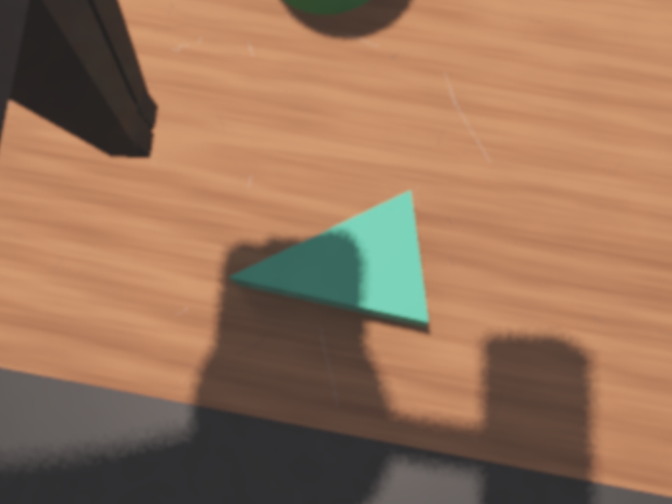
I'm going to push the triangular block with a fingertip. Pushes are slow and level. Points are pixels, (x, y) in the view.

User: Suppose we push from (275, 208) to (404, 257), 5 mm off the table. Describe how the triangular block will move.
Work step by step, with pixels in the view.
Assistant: In the view, it goes mostly right.
The center of mass is at (356, 266).
The push's line passes above the center of mass.
Pushing right, above the center of mass, turns it clockwise.
Answer: It slides, and turns clockwise by about 25° (seen from above).
